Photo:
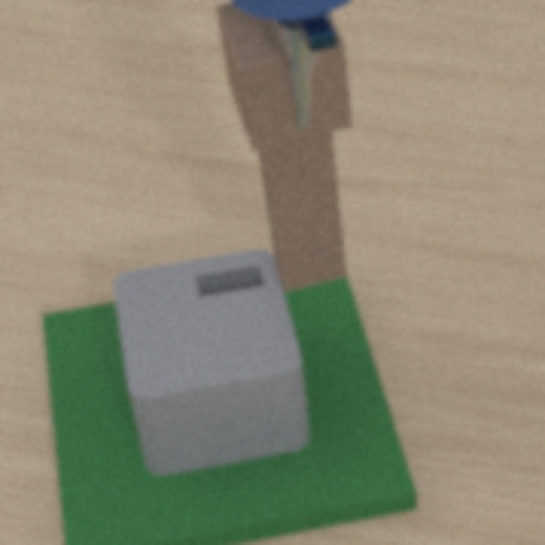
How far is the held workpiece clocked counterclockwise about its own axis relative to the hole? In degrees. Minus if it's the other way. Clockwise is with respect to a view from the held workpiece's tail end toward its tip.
3

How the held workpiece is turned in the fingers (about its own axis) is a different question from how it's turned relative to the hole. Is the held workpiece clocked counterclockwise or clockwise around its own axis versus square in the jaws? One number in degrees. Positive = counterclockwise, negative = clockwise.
-3

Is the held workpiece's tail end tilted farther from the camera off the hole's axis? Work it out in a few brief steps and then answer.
If it were straight, the held workpiece would be seen about 50° from end-on
It's seen about 44° from end-on
Its tail end leans 50 - 44 = 6° closer to the camera, so its tip points farther from the camera
Answer: no

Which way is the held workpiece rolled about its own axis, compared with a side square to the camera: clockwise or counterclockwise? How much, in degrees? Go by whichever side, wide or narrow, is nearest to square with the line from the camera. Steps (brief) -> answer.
Across its tip, its midline runs from (280, 280) to (343, 265)
Square to the camera, that would run from (279, 277) to (344, 268)
So it's rolled about 9° counterclockwise
Answer: 9 degrees counterclockwise

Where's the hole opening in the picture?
(229, 280)

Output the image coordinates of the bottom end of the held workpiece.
(311, 272)

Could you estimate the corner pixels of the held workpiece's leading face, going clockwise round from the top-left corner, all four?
(276, 269), (338, 254), (347, 276), (283, 291)

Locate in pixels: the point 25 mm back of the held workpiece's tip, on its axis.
(305, 228)

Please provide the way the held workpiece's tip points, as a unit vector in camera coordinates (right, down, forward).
[0.05, 0.64, 0.77]

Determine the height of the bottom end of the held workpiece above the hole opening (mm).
2.7

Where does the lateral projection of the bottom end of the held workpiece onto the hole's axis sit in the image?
(228, 275)

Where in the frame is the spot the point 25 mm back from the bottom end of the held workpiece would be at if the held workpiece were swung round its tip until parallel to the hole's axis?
(306, 223)

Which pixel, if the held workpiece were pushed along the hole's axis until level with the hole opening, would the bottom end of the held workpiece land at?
(312, 278)
